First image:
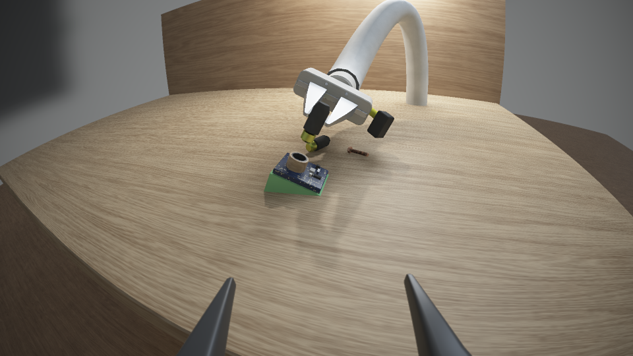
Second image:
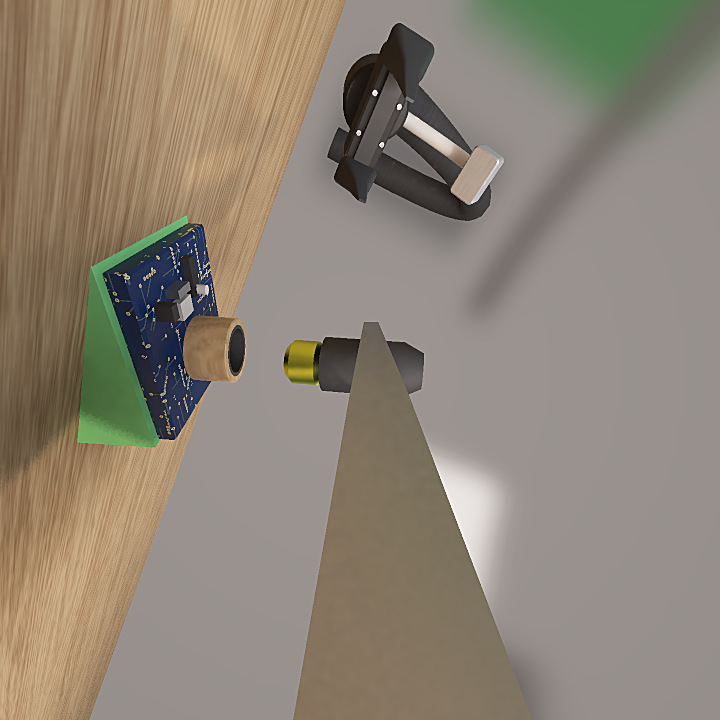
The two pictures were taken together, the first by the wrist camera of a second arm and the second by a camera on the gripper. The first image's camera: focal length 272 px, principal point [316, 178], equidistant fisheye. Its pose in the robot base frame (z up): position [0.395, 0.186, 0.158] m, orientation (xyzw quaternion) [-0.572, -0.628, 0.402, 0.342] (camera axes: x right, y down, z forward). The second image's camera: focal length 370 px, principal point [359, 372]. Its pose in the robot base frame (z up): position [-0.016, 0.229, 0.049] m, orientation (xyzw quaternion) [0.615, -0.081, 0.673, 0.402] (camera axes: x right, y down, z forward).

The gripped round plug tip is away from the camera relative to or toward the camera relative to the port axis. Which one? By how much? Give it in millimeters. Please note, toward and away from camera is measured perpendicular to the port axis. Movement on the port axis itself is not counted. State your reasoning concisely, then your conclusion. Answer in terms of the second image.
The second image: tip at [288, 361], port at [237, 350]
The first image: tip at [305, 141], port at [299, 156]
Let g be the gap along the axis, d the offset away from the second image's camera, and s the offset downward in the second image
s ≈ 2.5 mm
In the second image it looks 18.6 mm out along the axis: 0.95 g + 0.31 d = 18.6
In the first image it looks 0.3 mm across the axis (right is positive): -0.65 d - 0.76 s = 0.3
Solving: g = 20.7 mm, d = -3.4 mm
=> 3.4 mm toward
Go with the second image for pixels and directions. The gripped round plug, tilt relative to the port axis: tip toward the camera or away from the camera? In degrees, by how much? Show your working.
If it were straight, the gripped round plug would be seen about 80° from end-on
It's seen about 72° from end-on
Its tail end leans 80 - 72 = 8° toward the camera, so its tip points away from the camera
=> 8 degrees away
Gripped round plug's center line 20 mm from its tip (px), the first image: [313, 126]
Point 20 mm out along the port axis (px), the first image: [304, 142]
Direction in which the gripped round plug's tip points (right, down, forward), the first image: [-0.44, 0.81, 0.39]
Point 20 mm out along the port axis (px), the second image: [288, 354]
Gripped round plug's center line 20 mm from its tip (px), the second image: [340, 365]
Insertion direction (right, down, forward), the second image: [-1.00, -0.08, -0.01]
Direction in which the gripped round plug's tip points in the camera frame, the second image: [-0.99, -0.08, 0.12]
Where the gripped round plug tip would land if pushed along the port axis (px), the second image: [233, 356]
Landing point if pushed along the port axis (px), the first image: [300, 155]
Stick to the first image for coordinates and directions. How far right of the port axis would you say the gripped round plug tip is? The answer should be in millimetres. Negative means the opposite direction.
+0.3
